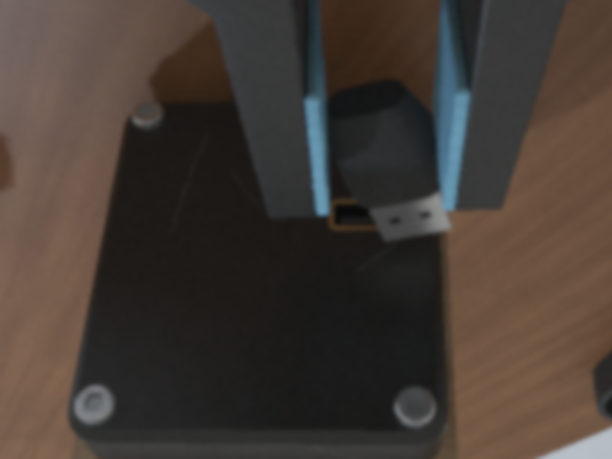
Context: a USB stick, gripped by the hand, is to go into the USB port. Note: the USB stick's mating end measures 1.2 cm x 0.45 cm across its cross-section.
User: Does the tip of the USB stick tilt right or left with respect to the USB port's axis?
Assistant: right
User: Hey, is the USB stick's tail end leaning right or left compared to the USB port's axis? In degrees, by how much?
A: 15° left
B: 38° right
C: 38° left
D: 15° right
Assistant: A
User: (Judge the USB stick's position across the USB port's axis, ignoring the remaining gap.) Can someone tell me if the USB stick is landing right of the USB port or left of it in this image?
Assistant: It's landing right of it.
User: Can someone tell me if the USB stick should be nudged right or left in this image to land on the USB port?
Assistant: It should be nudged left.
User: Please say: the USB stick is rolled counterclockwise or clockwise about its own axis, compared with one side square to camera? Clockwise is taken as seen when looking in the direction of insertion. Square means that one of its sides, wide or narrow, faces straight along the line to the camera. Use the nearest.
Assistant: clockwise
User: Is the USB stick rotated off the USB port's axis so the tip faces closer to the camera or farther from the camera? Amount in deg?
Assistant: 0°
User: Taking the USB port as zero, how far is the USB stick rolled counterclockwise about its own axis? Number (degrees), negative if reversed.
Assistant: 2
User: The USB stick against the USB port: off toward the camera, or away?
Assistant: toward the camera
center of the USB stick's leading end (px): (417, 225)
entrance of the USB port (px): (367, 214)
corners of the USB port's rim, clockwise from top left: (333, 203), (401, 203), (402, 226), (333, 226)
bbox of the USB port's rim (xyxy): [333, 203, 402, 226]
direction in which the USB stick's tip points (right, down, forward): [0.30, 0.50, 0.81]
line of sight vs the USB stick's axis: 36°
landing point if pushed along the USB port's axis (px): (416, 239)
